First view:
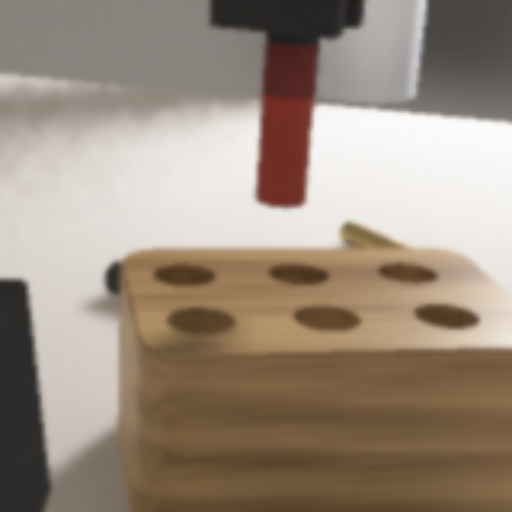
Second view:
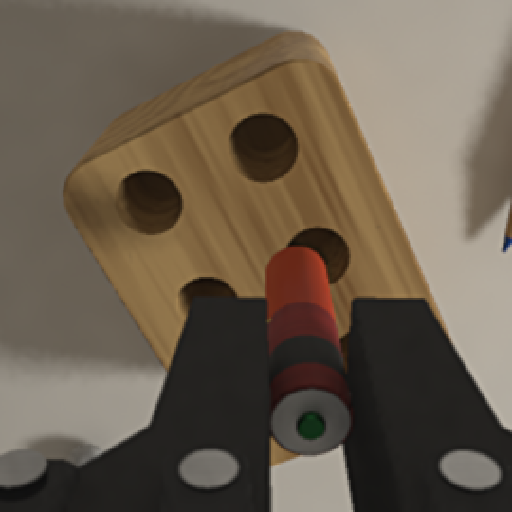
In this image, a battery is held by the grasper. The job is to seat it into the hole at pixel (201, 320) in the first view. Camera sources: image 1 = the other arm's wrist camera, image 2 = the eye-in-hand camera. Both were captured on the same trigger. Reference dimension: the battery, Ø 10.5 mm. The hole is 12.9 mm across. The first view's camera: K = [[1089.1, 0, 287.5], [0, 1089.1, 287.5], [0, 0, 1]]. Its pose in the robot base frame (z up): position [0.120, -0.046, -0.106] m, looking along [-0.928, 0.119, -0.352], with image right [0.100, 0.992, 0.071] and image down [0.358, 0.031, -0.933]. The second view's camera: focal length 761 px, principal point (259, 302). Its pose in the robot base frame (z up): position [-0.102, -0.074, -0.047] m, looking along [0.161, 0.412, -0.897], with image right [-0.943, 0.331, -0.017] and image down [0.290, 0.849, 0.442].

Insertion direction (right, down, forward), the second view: [0.02, -0.44, 0.90]
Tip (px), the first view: (280, 202)
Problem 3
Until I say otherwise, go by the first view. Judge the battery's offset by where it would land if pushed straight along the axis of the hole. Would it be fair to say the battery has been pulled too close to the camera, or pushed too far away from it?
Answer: pushed
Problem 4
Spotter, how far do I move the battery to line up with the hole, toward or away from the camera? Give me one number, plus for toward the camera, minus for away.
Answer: +24.6 mm
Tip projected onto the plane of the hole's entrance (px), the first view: (274, 278)
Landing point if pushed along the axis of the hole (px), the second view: (293, 238)
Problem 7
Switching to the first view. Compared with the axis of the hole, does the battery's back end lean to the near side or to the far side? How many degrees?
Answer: Far side, 1 degree
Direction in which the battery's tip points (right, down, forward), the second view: [0.00, -0.44, 0.90]
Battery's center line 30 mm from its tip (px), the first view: (291, 50)
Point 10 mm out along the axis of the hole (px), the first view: (203, 269)
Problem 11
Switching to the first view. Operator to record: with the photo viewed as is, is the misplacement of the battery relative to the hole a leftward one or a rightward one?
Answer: Rightward
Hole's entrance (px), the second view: (148, 203)
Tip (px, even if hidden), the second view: (295, 273)
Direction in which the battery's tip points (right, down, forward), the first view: [-0.08, 0.94, 0.34]
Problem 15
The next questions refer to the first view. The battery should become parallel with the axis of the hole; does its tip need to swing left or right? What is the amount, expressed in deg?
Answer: 0 degrees
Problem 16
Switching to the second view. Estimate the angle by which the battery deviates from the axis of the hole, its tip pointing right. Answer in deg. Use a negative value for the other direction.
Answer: -1
